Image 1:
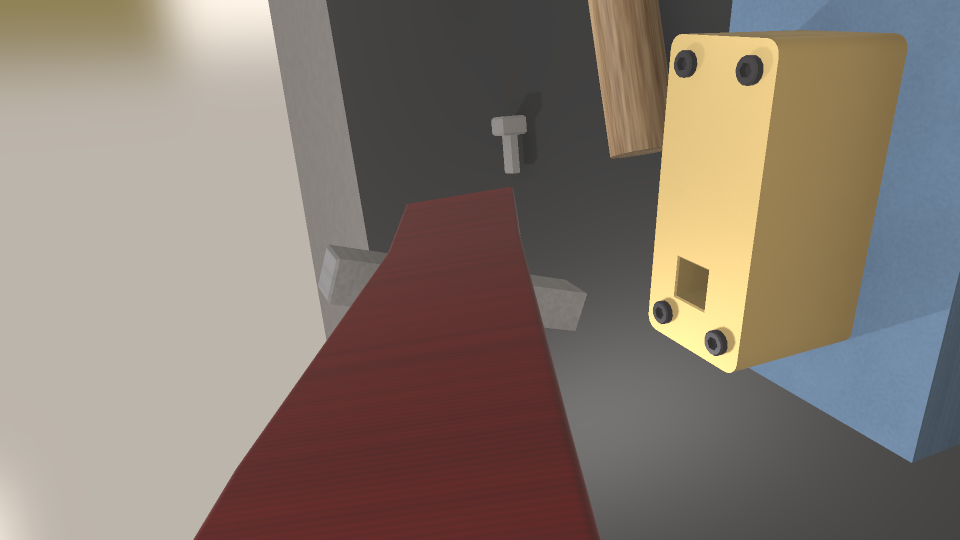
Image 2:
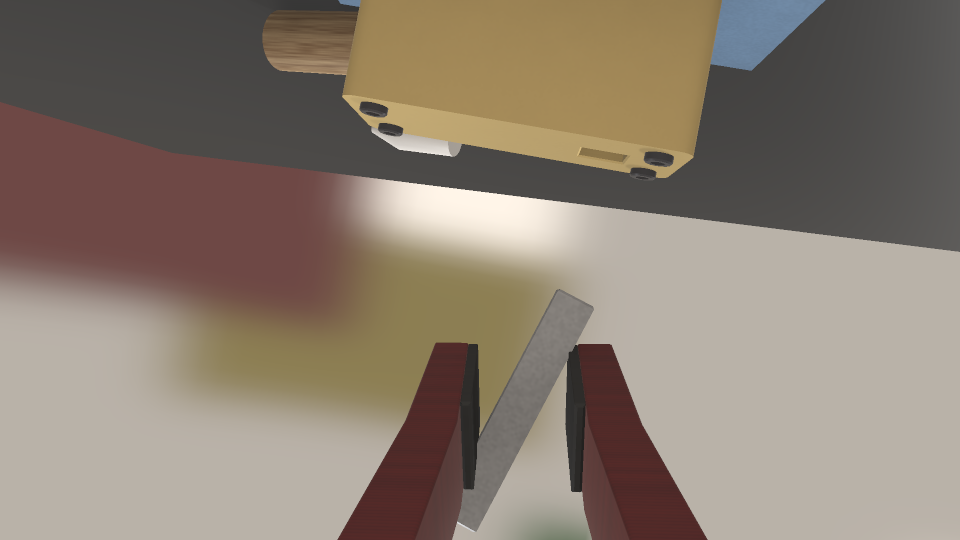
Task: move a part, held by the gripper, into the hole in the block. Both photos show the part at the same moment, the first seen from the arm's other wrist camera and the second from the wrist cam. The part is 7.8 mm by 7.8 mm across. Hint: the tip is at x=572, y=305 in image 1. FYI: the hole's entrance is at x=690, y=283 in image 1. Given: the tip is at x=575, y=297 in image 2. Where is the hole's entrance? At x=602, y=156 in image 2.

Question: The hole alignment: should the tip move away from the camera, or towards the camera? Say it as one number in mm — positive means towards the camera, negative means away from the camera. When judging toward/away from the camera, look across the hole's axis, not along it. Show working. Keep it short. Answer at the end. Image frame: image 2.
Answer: Image 2: tip at x=575, y=297, hole at x=602, y=156
Image 1: tip at x=572, y=305, hole at x=690, y=283
Let g be the gap along the axis, d the offset away from image 2's camera, and s the offset to the right in image 2
s ≈ -0.1 mm
In image 2 it looks 28.0 mm out along the axis: 0.98 g + 0.2 d = 28.0
In image 1 it looks 22.7 mm out along the axis: 0.77 g + 0.58 d + 0.25 s = 22.7
Solving: g = 28.2 mm, d = 1.7 mm
=> 1.7
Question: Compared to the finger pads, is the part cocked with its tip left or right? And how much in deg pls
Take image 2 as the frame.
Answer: Right, 28°
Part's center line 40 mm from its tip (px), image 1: x=381, y=280
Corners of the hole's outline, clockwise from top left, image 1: x=678, y=257, x=707, y=270, x=703, y=310, x=675, y=295
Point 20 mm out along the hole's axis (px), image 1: x=611, y=300
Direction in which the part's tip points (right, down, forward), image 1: [0.87, 0.13, 0.47]
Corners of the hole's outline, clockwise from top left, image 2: x=582, y=147, x=628, y=155, x=621, y=164, x=578, y=156
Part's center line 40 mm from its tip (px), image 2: x=481, y=475
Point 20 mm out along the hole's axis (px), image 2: x=583, y=256
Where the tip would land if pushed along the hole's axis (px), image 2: x=601, y=157
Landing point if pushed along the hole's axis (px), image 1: x=686, y=281
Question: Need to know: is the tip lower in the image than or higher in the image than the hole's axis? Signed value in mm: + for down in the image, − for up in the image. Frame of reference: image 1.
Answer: -0.7
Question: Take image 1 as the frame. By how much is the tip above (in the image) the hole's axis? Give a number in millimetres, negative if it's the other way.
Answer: 0.7
